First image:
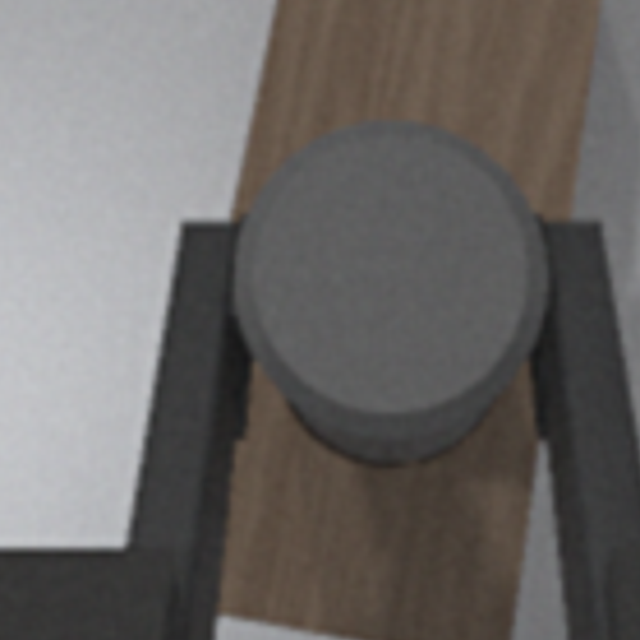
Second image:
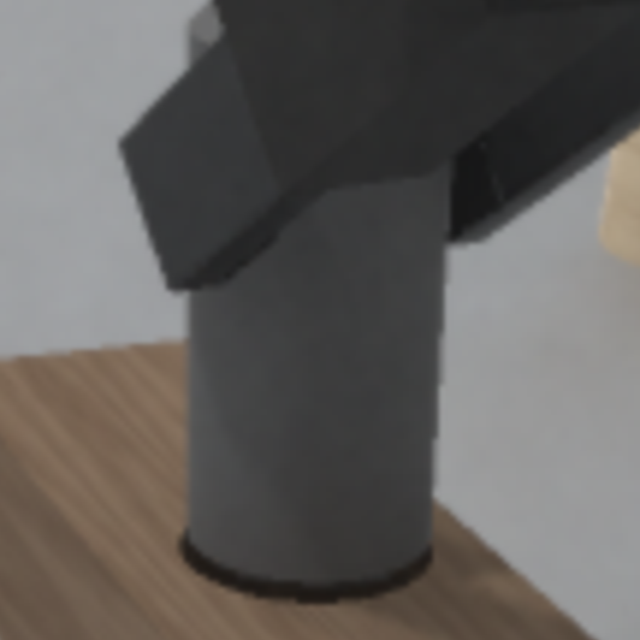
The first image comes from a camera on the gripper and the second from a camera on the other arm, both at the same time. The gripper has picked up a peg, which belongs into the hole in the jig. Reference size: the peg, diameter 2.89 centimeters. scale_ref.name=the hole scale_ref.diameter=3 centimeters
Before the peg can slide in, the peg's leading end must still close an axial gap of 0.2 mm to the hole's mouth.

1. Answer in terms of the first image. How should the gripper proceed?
It's lined up and straight, so push it straight in.
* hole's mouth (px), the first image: [389, 345]
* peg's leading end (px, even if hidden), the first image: [392, 344]
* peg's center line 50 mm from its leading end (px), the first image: [391, 289]
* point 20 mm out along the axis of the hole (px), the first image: [389, 327]
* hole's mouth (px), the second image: [306, 546]
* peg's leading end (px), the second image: [308, 543]
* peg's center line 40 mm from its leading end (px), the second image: [318, 215]
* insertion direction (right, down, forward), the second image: [-0.08, 0.87, 0.49]
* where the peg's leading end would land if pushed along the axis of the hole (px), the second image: [308, 545]
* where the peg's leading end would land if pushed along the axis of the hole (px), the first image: [392, 344]
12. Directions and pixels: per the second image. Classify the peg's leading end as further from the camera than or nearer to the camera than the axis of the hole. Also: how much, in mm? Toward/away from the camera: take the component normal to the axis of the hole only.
further, 0.3 mm
